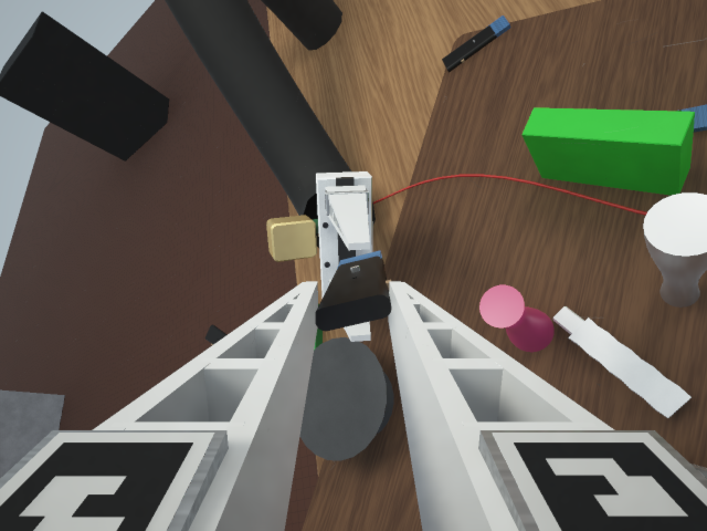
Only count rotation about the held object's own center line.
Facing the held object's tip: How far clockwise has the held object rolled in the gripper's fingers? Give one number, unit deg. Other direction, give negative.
14.7
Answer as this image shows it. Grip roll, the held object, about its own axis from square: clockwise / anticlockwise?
anticlockwise
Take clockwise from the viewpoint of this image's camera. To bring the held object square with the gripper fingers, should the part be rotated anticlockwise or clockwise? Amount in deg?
clockwise, 14.7°
